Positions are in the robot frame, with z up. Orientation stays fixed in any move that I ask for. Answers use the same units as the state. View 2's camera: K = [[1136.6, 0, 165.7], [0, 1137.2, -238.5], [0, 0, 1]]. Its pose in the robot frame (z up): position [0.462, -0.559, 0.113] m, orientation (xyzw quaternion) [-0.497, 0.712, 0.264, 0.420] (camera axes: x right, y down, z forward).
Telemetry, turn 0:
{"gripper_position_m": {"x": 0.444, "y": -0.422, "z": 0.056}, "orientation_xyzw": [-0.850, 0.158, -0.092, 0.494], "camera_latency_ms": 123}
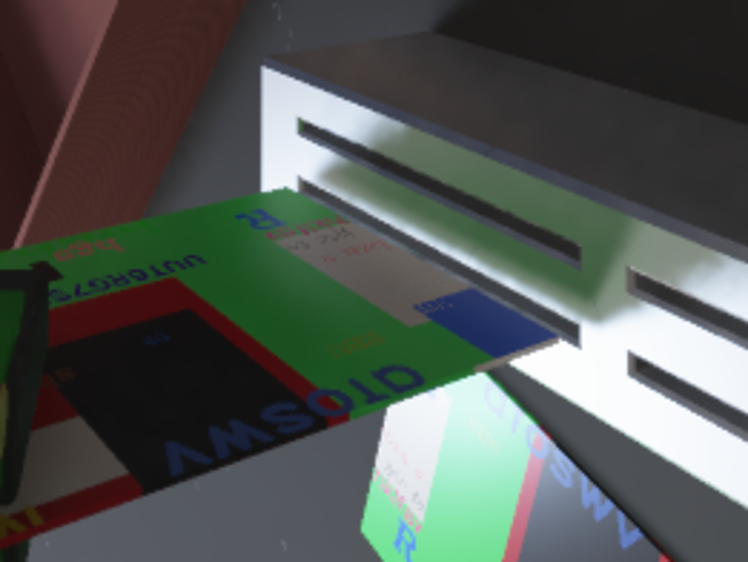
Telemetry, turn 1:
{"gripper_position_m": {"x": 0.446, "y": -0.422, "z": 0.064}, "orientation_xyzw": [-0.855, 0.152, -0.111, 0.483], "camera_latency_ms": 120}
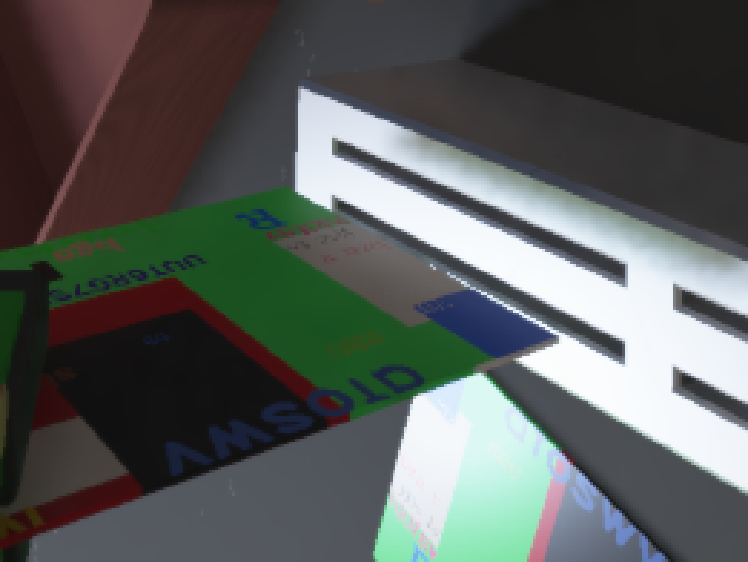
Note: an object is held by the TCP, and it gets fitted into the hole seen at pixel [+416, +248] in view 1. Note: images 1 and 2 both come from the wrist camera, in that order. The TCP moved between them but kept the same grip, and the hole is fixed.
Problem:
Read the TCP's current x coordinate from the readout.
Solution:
0.446
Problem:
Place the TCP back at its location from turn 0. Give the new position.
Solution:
{"x": 0.444, "y": -0.422, "z": 0.056}
